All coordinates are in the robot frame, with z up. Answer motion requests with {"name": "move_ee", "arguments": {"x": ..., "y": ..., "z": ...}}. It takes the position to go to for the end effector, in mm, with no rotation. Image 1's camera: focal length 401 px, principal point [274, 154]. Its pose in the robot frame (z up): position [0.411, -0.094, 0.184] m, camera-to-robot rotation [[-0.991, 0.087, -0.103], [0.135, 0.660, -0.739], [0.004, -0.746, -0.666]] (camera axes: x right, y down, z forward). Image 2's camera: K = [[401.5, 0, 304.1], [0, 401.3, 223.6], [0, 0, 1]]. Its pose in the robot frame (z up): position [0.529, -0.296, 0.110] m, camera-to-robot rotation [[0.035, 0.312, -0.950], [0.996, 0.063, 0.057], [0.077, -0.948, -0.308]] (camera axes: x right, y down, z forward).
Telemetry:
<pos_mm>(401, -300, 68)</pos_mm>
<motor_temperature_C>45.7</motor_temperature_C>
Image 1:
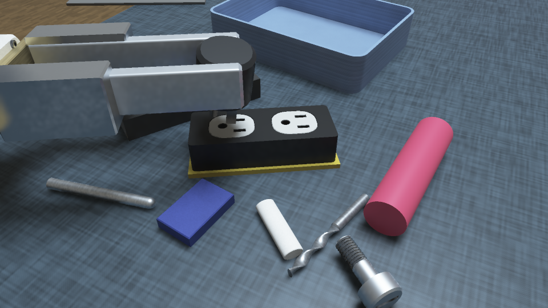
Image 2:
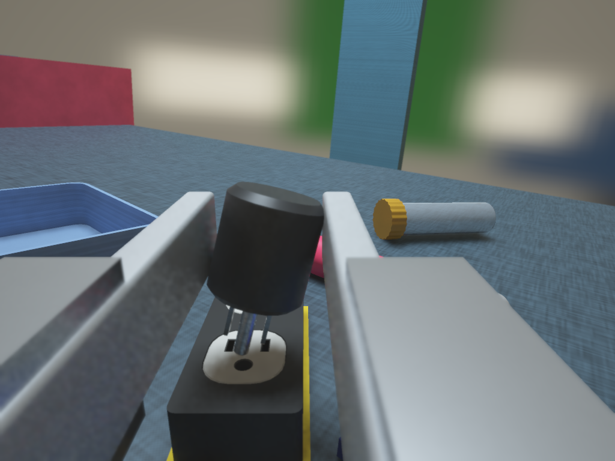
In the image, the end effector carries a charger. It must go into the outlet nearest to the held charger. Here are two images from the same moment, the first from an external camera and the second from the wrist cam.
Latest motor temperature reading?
45.7 C
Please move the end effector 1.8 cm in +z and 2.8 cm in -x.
{"name": "move_ee", "arguments": {"x": 373, "y": -300, "z": 86}}
